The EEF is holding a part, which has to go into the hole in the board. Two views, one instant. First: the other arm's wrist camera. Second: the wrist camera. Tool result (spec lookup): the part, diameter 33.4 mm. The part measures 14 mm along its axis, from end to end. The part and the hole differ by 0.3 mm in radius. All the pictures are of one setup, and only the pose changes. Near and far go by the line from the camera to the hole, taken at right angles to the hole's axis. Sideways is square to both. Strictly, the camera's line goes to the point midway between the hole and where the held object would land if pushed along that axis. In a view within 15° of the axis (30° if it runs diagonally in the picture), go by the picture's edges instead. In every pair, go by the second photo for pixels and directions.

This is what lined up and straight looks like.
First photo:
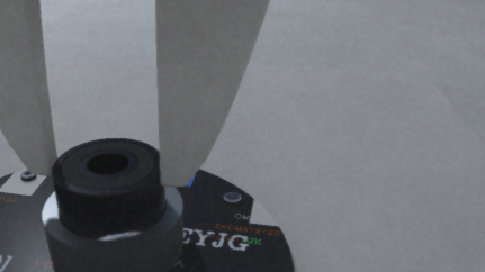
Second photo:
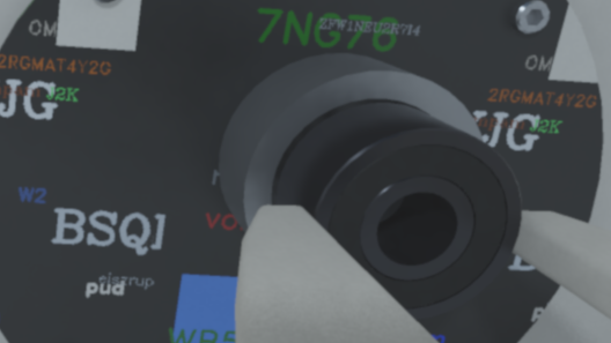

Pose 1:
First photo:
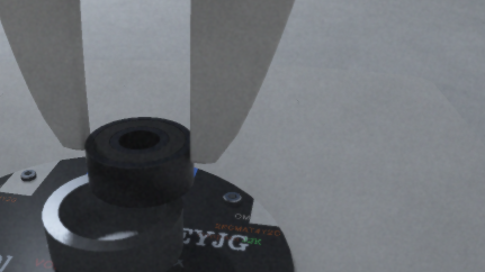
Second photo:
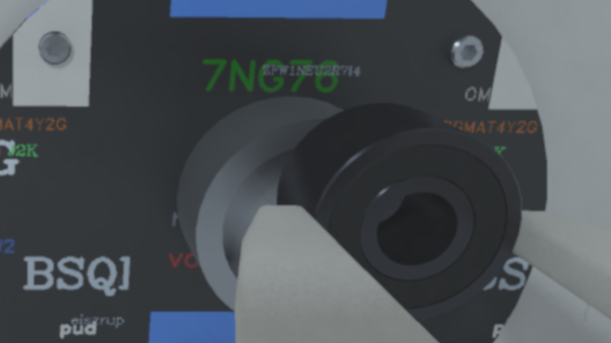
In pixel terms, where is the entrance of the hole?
(311, 229)
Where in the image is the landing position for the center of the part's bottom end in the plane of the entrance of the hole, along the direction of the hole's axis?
(355, 181)

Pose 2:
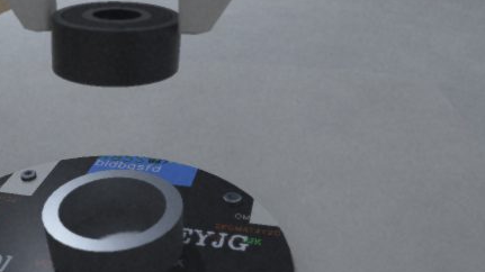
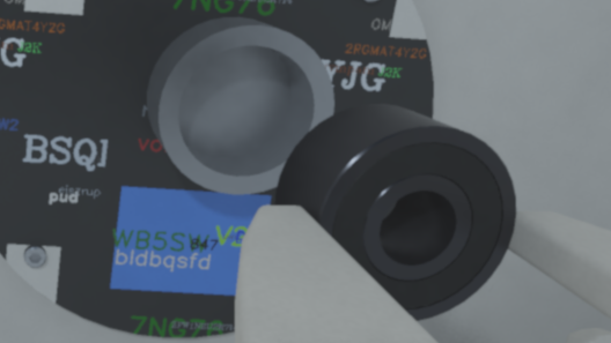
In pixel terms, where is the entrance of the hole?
(246, 112)
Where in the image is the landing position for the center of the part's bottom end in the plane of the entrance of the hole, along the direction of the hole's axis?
(265, 117)

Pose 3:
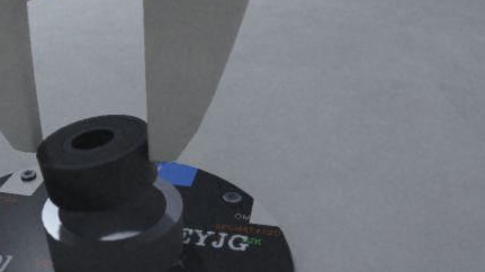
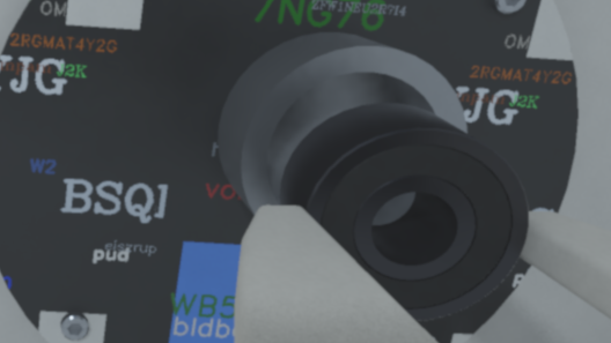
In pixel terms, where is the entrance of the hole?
(354, 157)
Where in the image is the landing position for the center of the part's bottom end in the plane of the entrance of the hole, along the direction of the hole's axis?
(346, 169)
